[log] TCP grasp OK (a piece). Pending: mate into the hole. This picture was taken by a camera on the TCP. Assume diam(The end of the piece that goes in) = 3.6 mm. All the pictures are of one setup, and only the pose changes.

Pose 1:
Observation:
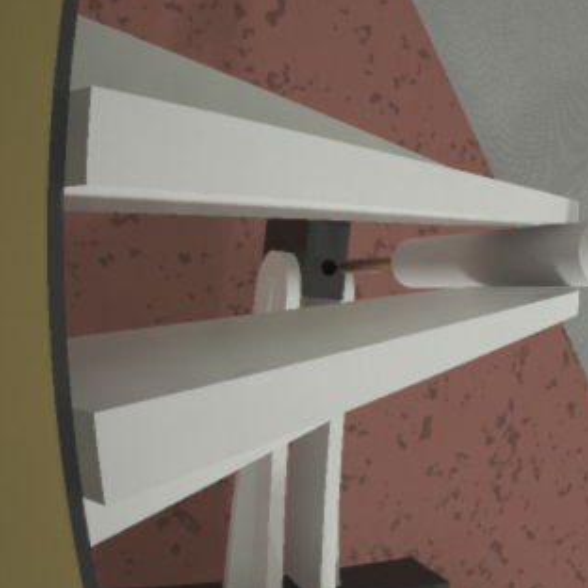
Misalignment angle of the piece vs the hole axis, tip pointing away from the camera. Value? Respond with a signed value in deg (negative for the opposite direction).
2.4
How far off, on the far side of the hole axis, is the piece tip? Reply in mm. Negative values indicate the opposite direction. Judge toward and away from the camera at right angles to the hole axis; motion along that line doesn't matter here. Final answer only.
1.5
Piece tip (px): (338, 267)

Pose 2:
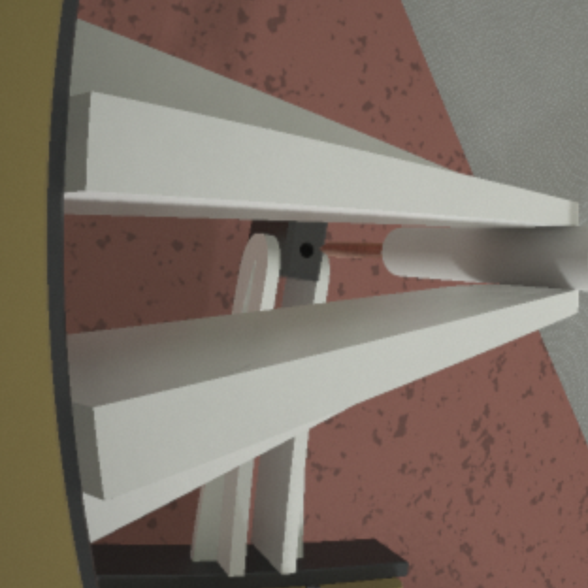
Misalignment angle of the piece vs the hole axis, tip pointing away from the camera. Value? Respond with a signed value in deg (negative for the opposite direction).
-2.0
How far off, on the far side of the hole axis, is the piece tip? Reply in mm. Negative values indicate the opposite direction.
-5.5
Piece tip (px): (319, 248)

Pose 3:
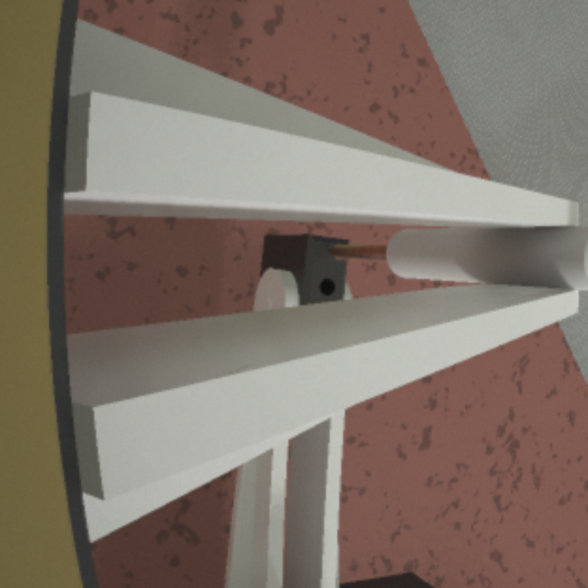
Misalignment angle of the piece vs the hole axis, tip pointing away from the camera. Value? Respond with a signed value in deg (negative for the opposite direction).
0.0
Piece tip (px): (328, 251)

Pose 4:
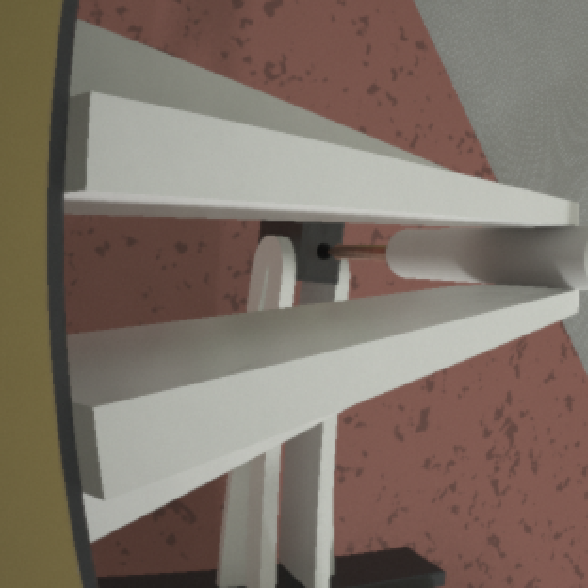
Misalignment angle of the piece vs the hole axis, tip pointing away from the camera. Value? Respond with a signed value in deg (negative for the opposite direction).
0.0
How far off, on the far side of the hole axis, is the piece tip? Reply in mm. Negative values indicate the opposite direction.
0.0
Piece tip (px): (328, 251)
